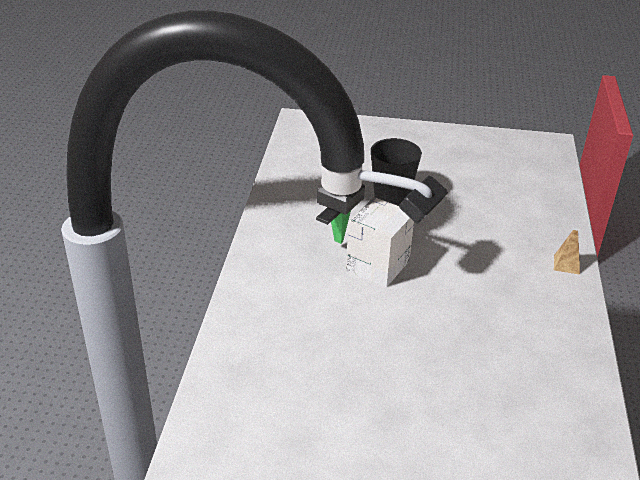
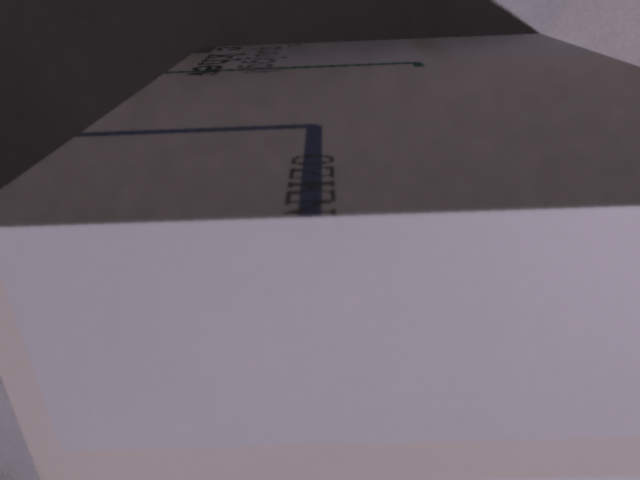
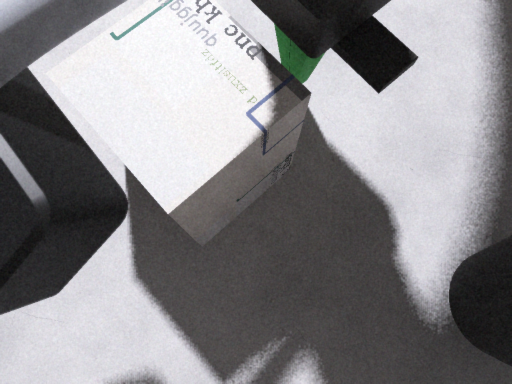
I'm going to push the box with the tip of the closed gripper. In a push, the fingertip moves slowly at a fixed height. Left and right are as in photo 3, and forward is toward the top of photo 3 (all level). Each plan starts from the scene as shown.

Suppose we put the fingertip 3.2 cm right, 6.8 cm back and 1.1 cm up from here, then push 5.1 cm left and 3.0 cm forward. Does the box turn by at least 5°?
Yes.

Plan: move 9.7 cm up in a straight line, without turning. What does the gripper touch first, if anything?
Nothing
